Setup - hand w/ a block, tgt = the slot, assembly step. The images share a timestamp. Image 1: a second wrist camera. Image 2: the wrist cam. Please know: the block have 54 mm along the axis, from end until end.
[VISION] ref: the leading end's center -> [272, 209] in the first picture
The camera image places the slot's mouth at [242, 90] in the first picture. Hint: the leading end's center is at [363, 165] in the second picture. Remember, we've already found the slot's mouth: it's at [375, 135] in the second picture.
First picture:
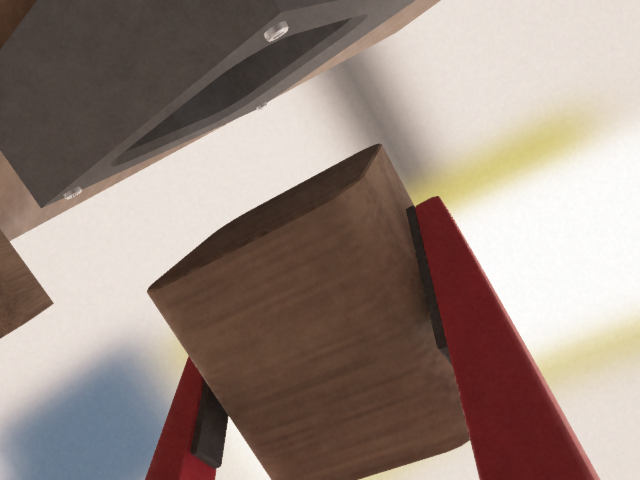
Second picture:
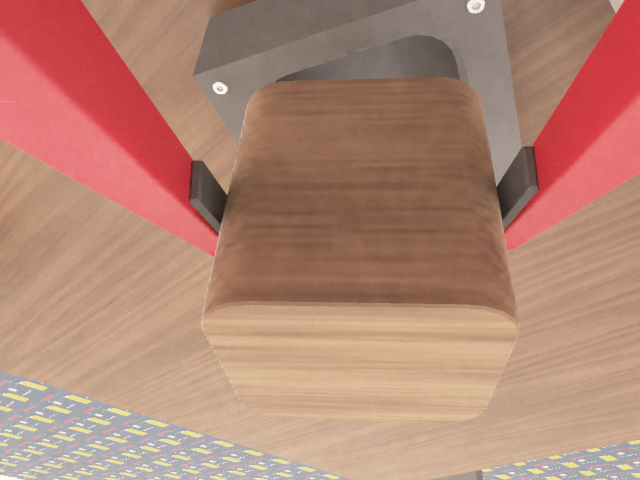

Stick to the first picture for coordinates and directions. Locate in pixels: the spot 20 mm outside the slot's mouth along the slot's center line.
[286, 162]

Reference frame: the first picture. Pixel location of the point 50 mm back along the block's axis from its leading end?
[377, 387]

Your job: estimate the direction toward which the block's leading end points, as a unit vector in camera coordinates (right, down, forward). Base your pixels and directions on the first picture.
[-0.49, -0.85, -0.19]

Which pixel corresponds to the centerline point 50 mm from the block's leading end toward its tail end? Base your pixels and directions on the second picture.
[358, 355]

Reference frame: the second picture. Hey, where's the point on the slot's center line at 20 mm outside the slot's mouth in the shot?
[376, 184]

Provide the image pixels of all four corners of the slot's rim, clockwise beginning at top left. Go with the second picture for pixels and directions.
[252, 90], [448, 28], [482, 174], [323, 210]

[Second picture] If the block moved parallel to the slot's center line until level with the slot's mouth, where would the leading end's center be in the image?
[362, 95]

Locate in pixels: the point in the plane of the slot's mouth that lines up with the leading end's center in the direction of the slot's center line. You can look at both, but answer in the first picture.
[207, 102]

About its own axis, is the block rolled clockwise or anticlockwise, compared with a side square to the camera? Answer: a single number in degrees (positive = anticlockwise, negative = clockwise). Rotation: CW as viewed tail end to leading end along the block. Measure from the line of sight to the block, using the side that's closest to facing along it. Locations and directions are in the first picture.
22.5

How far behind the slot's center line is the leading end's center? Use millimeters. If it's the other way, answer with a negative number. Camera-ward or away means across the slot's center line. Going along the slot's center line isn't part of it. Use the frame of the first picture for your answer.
-12.5

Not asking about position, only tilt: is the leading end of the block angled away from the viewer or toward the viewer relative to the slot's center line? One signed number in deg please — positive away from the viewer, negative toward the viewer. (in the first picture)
-1.1

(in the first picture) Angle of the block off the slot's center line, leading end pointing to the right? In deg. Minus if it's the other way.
1.1

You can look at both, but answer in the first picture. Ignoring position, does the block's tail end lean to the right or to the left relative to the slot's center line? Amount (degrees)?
Left, 1.1°

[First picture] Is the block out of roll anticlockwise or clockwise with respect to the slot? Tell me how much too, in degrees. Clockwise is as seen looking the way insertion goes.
Clockwise, 17.2°

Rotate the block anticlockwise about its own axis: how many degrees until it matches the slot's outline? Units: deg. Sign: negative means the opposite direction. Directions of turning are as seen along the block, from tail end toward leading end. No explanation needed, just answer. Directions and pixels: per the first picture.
17.2

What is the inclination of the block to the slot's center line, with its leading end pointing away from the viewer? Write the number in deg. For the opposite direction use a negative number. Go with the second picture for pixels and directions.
-0.6
